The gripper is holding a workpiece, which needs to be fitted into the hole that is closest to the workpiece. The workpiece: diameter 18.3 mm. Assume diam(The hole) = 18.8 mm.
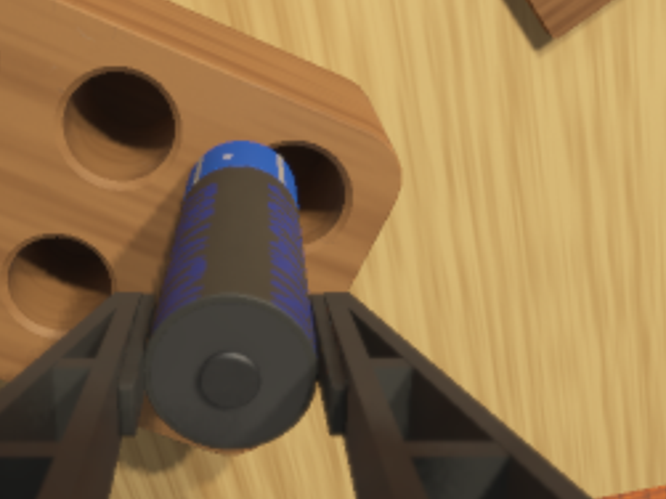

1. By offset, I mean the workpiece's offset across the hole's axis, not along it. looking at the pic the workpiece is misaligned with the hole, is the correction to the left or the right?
to the right
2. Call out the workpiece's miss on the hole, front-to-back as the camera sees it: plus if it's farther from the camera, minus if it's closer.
-3.3 mm
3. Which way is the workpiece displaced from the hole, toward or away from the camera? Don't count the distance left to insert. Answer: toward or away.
toward
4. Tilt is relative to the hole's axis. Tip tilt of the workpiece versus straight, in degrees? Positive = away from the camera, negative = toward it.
+4°
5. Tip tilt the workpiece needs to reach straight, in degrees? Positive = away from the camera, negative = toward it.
-4°
